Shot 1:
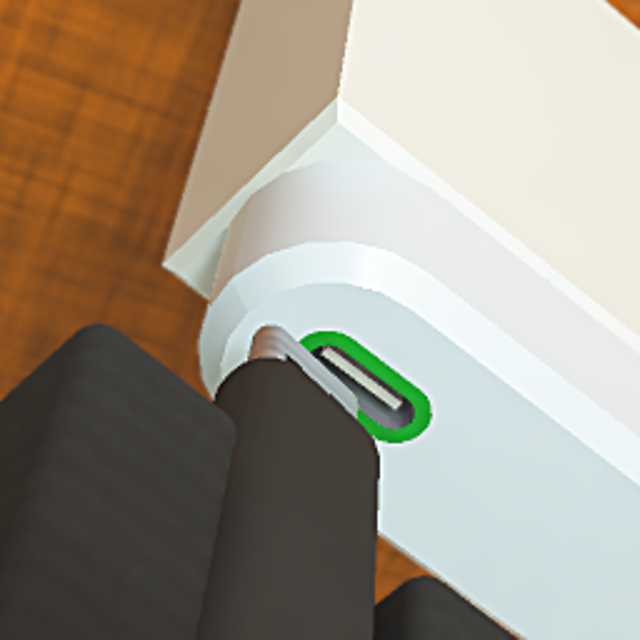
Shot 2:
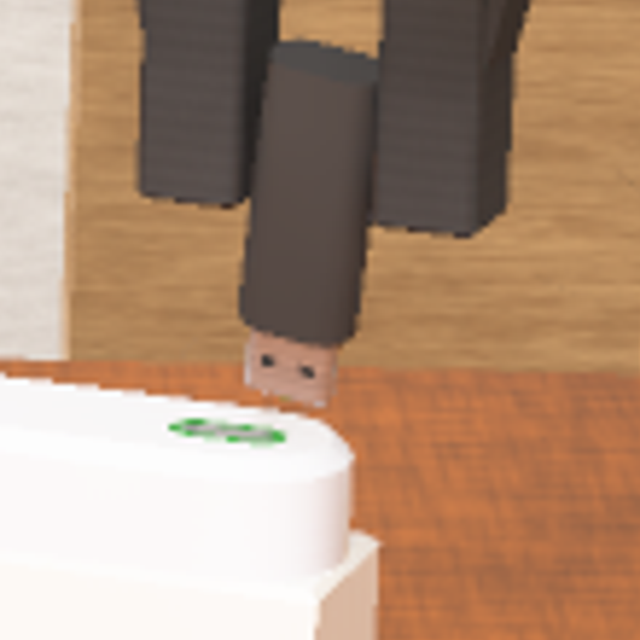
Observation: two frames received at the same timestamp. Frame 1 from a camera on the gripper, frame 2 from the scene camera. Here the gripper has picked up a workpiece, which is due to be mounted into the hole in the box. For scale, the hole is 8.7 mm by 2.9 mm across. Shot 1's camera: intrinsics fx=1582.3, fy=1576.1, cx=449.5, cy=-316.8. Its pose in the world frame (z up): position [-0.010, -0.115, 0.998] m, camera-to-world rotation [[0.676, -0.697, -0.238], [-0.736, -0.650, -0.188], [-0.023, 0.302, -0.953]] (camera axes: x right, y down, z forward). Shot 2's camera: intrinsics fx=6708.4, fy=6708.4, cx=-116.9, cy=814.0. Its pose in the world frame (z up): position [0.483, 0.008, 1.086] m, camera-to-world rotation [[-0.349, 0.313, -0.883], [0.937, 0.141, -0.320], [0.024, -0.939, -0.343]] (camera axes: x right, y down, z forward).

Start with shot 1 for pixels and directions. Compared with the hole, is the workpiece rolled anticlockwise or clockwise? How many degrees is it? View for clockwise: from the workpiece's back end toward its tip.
clockwise, 2 degrees
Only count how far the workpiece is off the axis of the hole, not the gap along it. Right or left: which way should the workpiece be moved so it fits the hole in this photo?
right
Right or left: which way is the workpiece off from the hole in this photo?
It's off to the left.
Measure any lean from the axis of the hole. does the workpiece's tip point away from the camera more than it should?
yes
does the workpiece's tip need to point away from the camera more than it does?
no
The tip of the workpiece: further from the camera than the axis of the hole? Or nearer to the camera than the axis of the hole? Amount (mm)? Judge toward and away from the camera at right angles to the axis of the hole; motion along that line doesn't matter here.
nearer, 5.1 mm
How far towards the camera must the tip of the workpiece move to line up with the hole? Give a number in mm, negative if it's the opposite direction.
-5.1
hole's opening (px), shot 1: x=361, y=387
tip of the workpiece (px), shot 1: x=305, y=372
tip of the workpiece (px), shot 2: x=287, y=392
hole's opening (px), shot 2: x=228, y=432
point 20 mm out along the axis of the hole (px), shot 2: x=237, y=216
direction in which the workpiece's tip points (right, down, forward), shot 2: [-0.08, 0.82, 0.56]
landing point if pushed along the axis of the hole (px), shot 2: x=285, y=446
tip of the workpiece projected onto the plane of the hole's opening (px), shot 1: x=313, y=318
